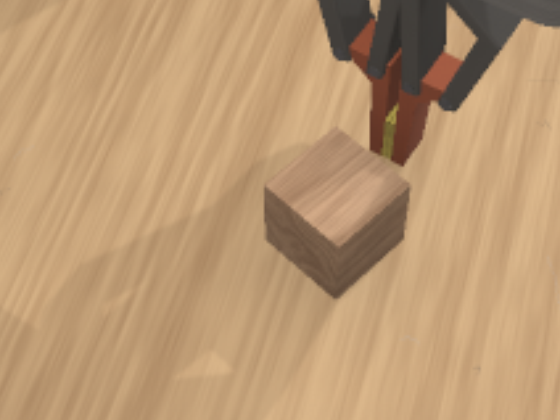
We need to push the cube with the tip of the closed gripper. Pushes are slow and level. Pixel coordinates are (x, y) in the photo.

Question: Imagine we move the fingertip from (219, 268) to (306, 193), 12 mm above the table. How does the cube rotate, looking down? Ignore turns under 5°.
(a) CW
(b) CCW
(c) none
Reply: a
